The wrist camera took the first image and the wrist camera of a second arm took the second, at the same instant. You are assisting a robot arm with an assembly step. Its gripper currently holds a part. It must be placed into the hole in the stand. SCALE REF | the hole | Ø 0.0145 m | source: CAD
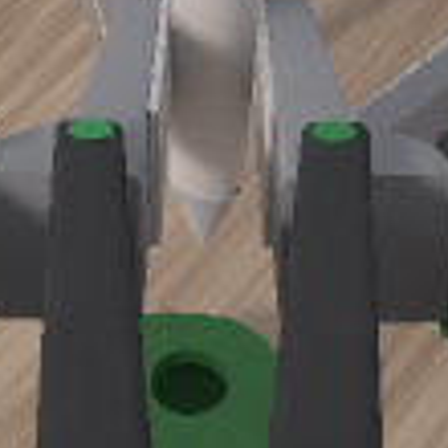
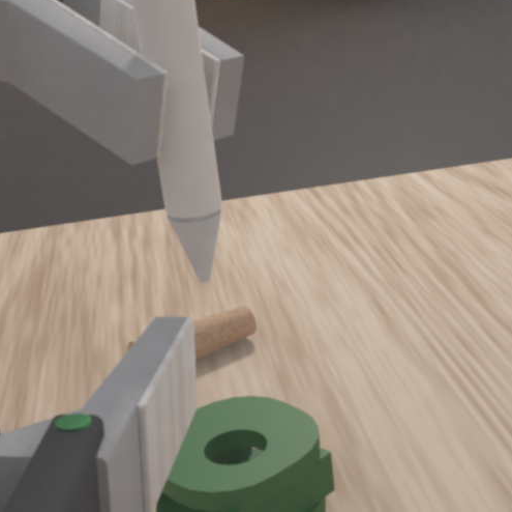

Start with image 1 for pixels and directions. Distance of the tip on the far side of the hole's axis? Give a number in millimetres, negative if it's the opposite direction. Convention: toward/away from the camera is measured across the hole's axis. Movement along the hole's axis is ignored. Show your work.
Image 1: tip at (203, 241), hole at (189, 381)
Image 2: tip at (204, 280), hole at (235, 446)
Let g be the gap along the axis, d the offset away from image 1's camera, and s the offset to the right in image 1
s ≈ 2.5 mm
In image 1 it looks 22.4 mm out along the axis: 0.52 g + 0.85 d - 0.01 s = 22.4
In image 2 it looks 34.9 mm out along the axis: 0.85 g - 0.41 d - 0.33 s = 34.9
Solving: g = 42.3 mm, d = 0.5 mm
Final answer: 0.5
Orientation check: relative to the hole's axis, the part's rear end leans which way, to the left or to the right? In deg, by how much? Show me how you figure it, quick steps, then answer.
Tip at (203, 241)
30 mm back along its center line: (210, 106)
If it were straight, that would be at (203, 111)
The difference has a component of 7.0 px to the right
At about 7.1 px/mm, that's 7.0 / 7.1 = 1.0 mm
Its rear end leans asin(1.0 / 30) = 2° that way, so its tip points to the left
Final answer: 2 deg right
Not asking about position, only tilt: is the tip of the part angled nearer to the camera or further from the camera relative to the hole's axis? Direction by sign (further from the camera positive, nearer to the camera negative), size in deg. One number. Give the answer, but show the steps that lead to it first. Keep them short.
If it were straight, the part would be seen about 38° from end-on
It's seen about 40° from end-on
Its rear end leans 40 - 38 = 2° further from the camera, so its tip points nearer to the camera
Final answer: -2
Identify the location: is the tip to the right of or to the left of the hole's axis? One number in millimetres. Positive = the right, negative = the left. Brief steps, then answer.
Tip at (203, 241), hole at (189, 381)
Gap along the axis ≈ 42.2 mm
Pushed straight in, it lands at (203, 379)
Its miss has a component of 13.6 px to the right
Scale that way ≈ 5.47 px/mm
Offset = 13.6 / 5.47 = 2.5 mm
Final answer: 2.5
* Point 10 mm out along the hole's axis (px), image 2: (230, 408)
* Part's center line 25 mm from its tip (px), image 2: (188, 167)
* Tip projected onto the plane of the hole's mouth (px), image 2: (229, 452)
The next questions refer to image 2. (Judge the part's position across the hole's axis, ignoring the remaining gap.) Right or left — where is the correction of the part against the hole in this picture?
Right
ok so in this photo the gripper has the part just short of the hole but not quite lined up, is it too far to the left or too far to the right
too far to the left
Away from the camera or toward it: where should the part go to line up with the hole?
Away from it
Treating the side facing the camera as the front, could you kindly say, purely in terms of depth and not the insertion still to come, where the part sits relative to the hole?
In front of it
